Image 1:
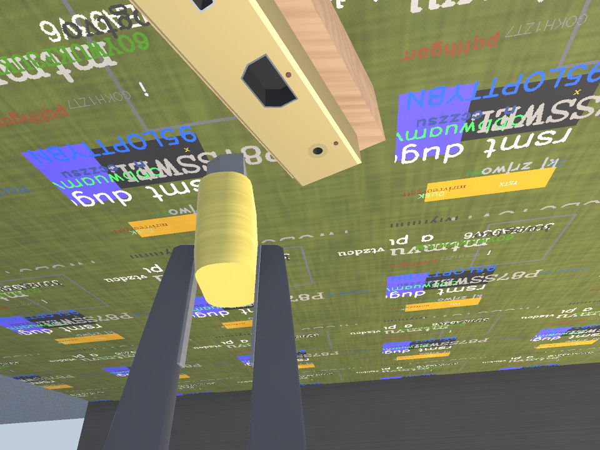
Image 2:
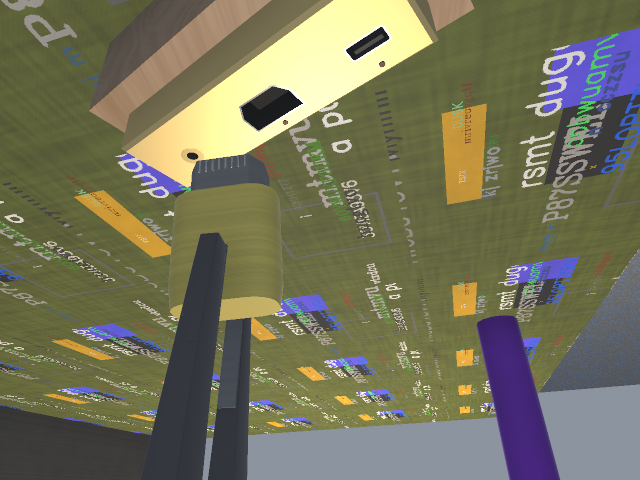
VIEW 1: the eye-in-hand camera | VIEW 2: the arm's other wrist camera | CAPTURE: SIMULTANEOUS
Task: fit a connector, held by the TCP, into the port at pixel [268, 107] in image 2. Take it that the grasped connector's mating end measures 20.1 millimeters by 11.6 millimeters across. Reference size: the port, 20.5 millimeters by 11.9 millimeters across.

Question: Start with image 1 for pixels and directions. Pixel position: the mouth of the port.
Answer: (267, 85)
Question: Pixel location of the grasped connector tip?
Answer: (229, 176)
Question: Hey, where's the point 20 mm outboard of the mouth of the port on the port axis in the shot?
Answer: (267, 123)
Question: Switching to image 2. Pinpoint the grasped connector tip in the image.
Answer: (228, 169)
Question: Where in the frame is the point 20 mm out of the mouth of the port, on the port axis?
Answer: (267, 152)
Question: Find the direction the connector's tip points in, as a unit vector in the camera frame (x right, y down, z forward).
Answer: [-0.07, -0.89, 0.46]
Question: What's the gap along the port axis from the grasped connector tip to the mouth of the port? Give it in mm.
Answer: 36.1 mm
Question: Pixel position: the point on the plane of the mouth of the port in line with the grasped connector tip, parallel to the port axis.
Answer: (236, 79)
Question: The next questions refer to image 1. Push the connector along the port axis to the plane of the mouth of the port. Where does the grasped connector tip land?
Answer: (234, 103)
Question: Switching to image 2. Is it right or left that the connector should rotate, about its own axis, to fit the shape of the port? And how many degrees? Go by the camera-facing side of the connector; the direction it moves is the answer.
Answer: 29.8° left
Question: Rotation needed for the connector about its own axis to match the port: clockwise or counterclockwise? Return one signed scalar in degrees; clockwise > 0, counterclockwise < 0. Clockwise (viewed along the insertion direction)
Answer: -29.8
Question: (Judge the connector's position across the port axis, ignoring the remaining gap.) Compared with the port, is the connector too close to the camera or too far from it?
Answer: Too close
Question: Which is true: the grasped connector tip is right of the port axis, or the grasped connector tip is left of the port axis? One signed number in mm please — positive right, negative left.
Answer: -11.0
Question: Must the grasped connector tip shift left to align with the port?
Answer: No
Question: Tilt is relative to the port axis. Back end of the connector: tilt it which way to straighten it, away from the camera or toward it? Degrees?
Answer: Toward the camera, 2.8°
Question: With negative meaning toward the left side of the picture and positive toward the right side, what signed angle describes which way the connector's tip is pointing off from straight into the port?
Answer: -2.7°
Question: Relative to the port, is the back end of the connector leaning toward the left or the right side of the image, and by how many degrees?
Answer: Toward the right side, 2.7 degrees
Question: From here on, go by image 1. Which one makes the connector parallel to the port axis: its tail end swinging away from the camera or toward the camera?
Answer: Away
